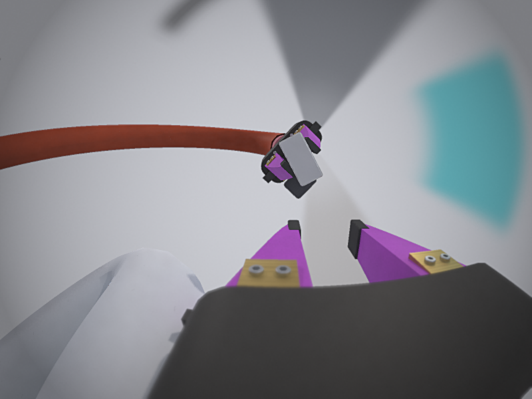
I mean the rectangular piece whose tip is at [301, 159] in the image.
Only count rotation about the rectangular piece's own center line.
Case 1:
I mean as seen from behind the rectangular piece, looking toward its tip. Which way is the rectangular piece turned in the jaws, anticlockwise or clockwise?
Anticlockwise
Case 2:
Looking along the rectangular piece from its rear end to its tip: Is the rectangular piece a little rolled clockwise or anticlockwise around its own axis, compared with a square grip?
Anticlockwise
